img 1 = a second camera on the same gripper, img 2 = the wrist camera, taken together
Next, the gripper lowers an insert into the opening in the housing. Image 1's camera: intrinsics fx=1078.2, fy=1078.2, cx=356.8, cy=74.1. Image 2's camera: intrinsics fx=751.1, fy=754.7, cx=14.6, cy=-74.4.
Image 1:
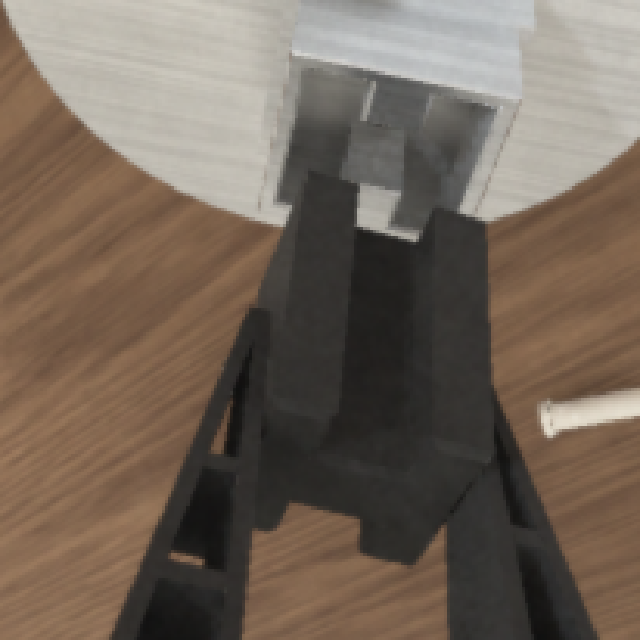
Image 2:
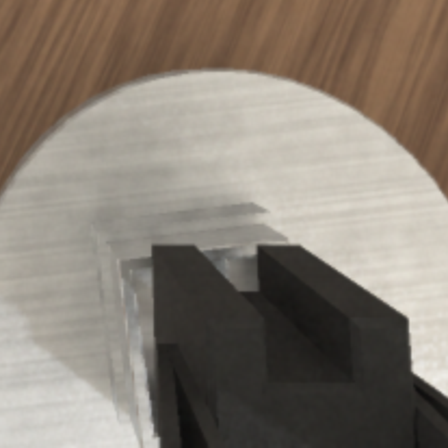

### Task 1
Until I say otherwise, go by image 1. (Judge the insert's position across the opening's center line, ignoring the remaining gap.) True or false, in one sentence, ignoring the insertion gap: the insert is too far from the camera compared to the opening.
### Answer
True, it is too far from the camera.
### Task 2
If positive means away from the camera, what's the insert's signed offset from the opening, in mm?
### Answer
+7 mm
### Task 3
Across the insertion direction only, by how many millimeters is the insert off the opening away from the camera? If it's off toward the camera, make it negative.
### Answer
+7 mm
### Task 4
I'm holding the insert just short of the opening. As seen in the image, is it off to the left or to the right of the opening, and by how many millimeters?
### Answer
To the left, 1 mm
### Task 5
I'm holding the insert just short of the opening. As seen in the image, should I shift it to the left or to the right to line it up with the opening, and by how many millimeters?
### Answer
To the right, 1 mm
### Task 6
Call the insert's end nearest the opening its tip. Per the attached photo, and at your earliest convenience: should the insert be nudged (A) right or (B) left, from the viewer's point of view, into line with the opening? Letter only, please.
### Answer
A
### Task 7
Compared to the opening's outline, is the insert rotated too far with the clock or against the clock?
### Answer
with
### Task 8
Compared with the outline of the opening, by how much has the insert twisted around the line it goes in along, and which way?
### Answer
Clockwise, 6.3°.
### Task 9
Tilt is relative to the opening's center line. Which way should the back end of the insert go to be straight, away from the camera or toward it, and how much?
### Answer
Away from the camera, 2.2 degrees.
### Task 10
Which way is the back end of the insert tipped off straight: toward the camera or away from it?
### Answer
The back end is tipped toward the camera.
